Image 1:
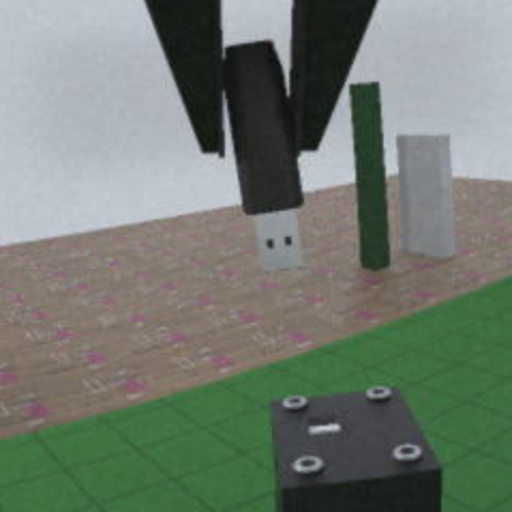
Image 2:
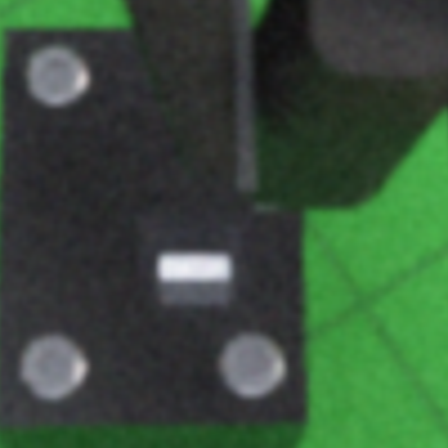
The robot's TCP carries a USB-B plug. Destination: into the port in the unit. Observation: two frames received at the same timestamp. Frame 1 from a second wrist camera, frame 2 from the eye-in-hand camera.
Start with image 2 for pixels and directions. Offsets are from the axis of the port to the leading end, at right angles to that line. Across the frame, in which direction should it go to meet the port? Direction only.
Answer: left
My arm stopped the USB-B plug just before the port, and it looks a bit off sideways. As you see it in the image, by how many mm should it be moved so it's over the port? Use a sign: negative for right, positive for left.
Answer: +7 mm
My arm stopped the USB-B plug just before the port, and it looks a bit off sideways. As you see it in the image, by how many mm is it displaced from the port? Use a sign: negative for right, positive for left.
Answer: -7 mm
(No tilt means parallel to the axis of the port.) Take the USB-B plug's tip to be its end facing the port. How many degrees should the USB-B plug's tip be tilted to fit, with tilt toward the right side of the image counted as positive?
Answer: 4°
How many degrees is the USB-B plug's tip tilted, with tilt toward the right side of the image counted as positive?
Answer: -4°
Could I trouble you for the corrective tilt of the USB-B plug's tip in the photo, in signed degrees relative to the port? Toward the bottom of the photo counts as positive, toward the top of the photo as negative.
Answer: +2°
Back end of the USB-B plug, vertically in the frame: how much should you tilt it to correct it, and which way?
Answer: 2°, up
